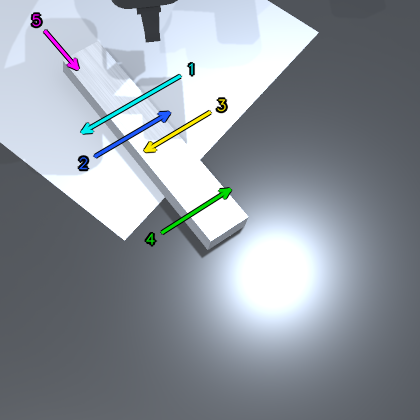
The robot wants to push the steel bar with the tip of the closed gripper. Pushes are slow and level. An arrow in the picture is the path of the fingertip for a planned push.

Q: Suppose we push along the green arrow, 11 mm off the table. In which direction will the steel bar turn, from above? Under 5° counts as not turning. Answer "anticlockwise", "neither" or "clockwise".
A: anticlockwise
